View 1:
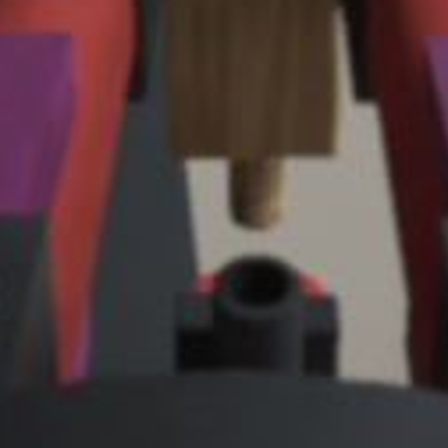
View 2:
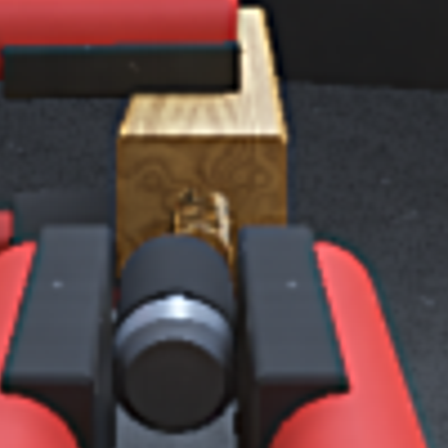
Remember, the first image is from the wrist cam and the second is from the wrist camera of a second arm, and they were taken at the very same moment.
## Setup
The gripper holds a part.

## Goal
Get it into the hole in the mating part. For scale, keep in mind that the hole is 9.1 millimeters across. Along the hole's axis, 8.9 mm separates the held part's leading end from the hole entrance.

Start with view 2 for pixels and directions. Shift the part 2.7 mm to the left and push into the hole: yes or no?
No. Tilt the part's tail end 2.1° to the left, pivoting on its leading end. Then make that move, and guide it straight in.
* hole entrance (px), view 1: (257, 283)
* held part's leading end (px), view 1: (256, 214)
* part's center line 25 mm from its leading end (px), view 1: (253, 47)
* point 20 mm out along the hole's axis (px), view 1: (258, 155)
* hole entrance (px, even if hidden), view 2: (175, 285)
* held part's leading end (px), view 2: (198, 257)
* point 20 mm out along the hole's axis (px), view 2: (176, 223)
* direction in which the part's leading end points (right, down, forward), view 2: [-0.04, 0.30, -0.95]
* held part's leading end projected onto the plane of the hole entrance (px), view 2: (199, 287)
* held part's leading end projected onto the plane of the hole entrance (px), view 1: (256, 269)
